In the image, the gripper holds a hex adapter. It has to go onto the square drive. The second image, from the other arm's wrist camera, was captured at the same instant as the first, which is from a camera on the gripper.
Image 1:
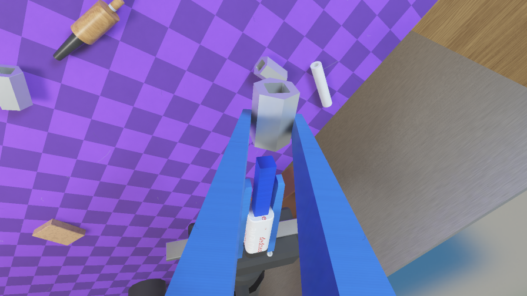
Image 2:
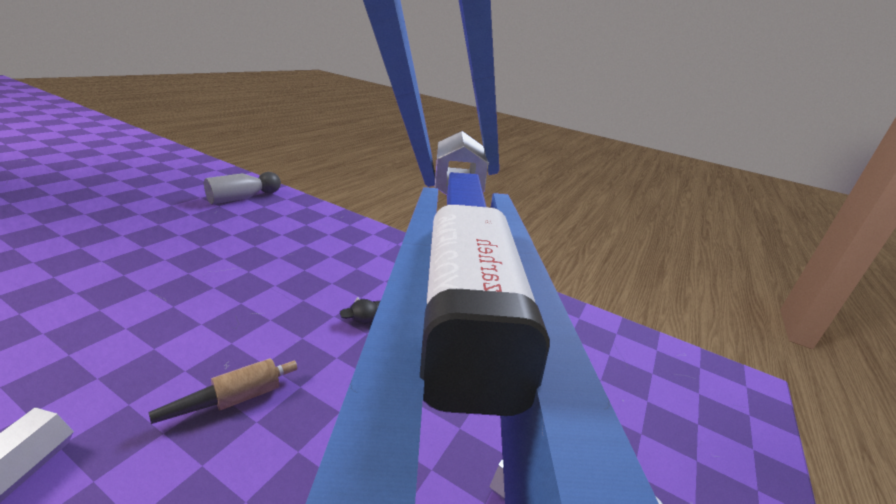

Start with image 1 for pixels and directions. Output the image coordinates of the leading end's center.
(269, 138)
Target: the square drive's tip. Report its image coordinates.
(266, 161)
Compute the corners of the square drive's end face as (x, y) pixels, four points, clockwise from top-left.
(255, 157), (272, 155), (277, 166), (260, 168)
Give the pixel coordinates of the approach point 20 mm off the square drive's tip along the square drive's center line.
(270, 132)
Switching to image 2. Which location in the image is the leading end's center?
(461, 175)
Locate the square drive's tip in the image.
(462, 187)
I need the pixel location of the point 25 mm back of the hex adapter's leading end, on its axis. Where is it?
(459, 159)
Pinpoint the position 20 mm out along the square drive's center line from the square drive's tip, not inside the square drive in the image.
(460, 171)
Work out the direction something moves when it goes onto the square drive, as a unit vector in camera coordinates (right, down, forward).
[0.00, 0.40, -0.92]
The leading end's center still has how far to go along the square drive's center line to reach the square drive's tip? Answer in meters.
0.016 m
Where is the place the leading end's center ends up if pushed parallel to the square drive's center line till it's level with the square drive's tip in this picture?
(462, 188)
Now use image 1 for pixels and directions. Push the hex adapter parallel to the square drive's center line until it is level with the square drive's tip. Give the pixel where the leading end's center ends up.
(266, 161)
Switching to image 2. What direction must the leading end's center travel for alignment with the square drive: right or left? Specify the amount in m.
0.000 m
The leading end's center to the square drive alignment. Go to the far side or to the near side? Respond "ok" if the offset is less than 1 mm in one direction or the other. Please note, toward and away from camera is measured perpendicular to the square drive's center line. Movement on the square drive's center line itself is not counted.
ok
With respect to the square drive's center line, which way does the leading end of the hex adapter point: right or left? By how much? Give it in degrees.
left, 0.1°
